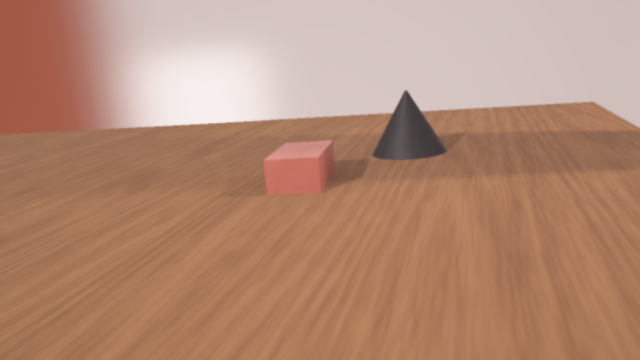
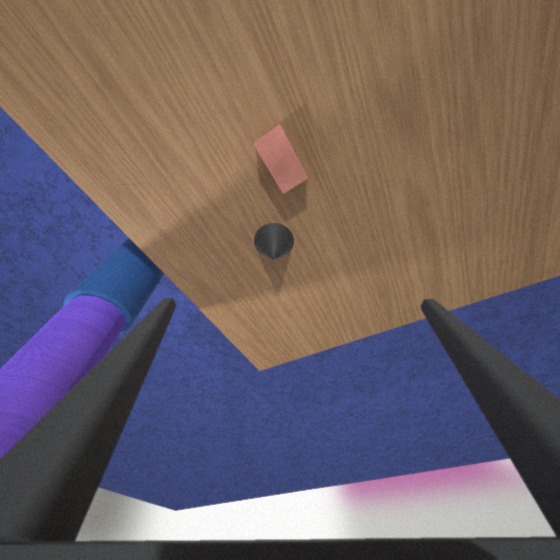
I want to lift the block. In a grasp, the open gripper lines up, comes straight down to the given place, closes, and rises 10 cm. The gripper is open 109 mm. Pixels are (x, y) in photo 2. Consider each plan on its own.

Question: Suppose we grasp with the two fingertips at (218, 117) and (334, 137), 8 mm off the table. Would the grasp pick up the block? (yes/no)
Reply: no

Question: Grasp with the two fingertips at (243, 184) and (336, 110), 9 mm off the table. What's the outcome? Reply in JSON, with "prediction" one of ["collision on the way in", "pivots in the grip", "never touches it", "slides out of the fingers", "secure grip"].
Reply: {"prediction": "secure grip"}

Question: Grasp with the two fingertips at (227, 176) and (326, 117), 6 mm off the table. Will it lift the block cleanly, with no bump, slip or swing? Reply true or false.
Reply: true

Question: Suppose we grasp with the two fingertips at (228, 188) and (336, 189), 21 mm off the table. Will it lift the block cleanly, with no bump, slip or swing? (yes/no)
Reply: no

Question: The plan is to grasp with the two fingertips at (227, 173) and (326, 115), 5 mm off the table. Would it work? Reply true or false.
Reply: true

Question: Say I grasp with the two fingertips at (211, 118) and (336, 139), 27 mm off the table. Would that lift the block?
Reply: No

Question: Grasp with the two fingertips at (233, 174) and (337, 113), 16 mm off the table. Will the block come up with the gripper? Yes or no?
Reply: Yes

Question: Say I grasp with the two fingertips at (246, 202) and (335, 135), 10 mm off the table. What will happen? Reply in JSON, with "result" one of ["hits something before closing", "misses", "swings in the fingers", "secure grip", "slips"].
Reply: {"result": "secure grip"}

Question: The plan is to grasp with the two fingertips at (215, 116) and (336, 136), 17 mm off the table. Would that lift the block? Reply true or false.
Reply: false

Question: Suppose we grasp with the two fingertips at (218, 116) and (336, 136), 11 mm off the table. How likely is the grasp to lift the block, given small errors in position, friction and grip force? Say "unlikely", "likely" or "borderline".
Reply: unlikely

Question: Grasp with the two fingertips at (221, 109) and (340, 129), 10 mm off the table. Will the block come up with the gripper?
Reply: No
